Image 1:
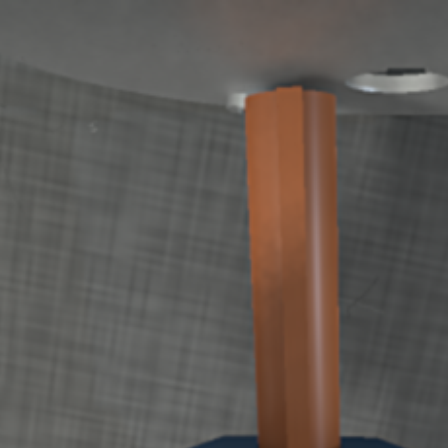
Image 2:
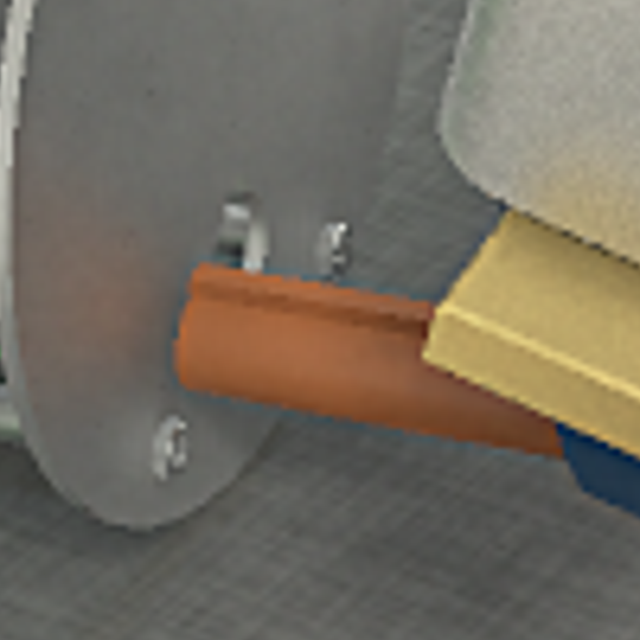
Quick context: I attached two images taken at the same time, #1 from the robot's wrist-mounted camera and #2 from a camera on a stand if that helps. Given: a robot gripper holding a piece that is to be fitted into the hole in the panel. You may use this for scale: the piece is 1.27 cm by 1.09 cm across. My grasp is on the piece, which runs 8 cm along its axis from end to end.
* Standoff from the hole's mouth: 2 mm
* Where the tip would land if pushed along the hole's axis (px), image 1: (290, 82)

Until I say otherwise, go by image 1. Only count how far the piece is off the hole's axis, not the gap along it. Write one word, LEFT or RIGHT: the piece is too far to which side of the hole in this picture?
LEFT

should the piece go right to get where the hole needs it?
yes
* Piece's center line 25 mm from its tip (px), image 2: (447, 378)
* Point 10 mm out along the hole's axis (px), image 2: (334, 271)
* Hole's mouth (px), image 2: (239, 253)
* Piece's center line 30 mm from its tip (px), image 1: (296, 350)
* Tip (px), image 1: (290, 98)

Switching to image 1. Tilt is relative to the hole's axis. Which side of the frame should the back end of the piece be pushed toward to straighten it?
Left

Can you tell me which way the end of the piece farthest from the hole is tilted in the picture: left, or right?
Right
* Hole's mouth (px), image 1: (397, 82)
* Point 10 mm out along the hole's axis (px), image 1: (395, 172)
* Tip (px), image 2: (200, 334)
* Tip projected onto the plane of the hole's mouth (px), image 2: (183, 330)

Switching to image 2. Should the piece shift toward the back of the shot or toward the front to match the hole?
Toward the back

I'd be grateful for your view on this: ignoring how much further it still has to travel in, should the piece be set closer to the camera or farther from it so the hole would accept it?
farther
